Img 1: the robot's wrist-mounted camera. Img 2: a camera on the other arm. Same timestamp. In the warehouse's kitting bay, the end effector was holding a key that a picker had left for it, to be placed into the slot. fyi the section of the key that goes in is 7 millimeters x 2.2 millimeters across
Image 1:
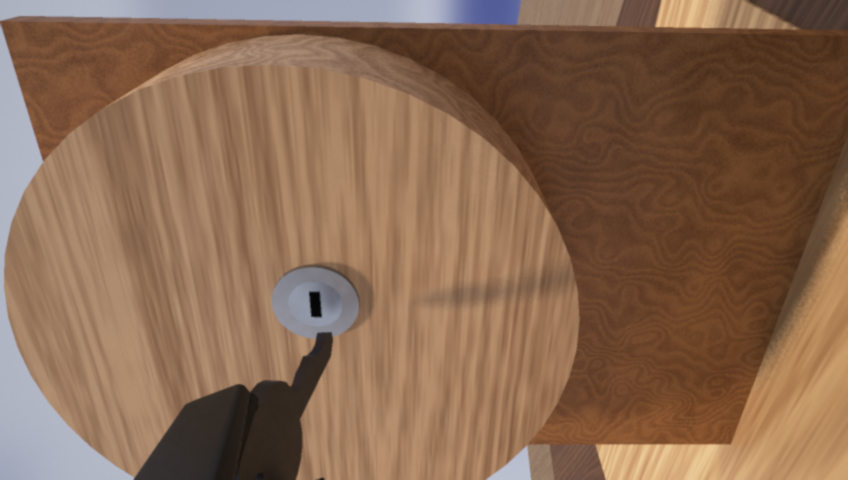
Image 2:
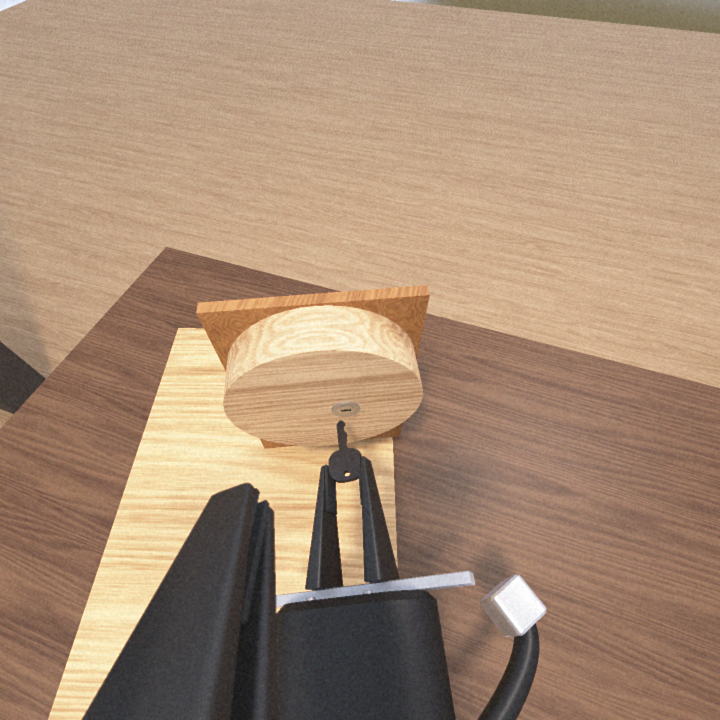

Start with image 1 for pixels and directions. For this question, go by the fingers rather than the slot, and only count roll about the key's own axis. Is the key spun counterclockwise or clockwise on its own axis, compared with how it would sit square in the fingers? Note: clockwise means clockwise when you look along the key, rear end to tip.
clockwise
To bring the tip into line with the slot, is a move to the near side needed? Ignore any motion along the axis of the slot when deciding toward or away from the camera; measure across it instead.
yes
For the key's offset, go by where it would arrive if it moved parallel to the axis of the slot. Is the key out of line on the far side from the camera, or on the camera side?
On the far side from the camera, 3 mm.
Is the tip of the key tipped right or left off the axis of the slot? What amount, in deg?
11° right
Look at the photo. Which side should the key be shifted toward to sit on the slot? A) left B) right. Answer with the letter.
A
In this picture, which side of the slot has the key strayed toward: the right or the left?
It has strayed toward the right.
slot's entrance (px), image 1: (315, 304)
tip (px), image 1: (327, 335)
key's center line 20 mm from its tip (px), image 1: (297, 393)
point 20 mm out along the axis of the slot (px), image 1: (302, 359)
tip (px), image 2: (340, 421)
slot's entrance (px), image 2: (345, 410)
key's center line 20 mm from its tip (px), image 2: (343, 444)
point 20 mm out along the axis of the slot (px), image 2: (348, 435)
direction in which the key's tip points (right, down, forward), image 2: [-0.12, -0.70, 0.70]
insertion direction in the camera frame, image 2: [-0.10, -0.82, 0.56]
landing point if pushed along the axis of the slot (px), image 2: (340, 413)
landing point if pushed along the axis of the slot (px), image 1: (331, 318)
